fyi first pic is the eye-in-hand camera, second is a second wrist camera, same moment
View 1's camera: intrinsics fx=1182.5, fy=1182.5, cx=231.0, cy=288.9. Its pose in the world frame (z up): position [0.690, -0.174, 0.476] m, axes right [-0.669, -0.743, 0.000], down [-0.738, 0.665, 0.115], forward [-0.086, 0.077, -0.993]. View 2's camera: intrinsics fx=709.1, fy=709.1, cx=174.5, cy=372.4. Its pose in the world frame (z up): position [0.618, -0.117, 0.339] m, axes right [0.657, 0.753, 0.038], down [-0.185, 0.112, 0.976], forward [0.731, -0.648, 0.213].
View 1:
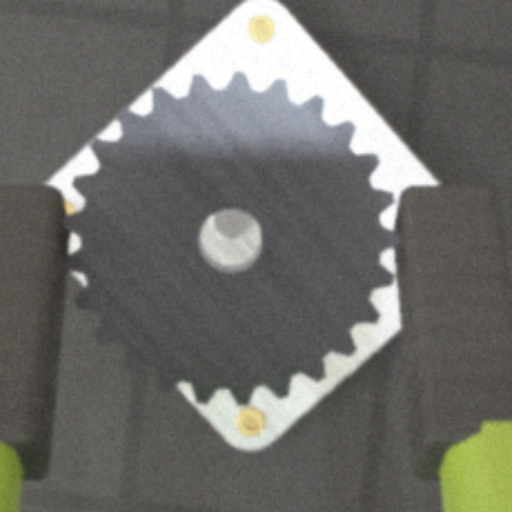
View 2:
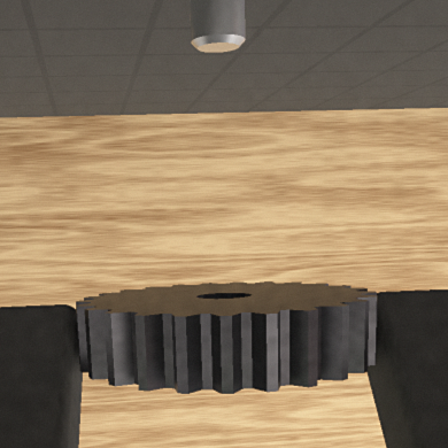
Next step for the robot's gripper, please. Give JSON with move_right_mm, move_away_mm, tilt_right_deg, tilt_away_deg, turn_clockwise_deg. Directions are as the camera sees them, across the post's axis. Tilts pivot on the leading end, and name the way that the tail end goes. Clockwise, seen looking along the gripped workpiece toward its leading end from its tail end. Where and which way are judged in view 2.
{"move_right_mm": 0.0, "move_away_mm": 0.0, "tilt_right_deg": 0, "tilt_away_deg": 0, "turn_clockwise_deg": 0}
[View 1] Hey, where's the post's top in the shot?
(231, 220)
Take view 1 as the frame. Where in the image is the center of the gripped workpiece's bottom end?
(230, 235)
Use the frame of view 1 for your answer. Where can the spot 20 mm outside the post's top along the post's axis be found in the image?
(230, 231)
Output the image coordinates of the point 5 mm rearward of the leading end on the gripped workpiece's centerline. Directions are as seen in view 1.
(230, 239)
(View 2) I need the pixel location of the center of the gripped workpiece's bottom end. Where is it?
(224, 295)
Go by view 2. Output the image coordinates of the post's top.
(218, 47)
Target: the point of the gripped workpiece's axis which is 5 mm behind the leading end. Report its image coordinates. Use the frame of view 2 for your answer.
(225, 337)
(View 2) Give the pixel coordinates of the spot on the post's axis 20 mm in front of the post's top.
(222, 235)
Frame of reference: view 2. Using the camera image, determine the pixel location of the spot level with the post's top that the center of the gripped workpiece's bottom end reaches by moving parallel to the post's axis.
(218, 47)
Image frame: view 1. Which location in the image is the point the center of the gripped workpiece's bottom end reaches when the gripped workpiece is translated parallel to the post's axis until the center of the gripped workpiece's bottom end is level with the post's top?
(231, 221)
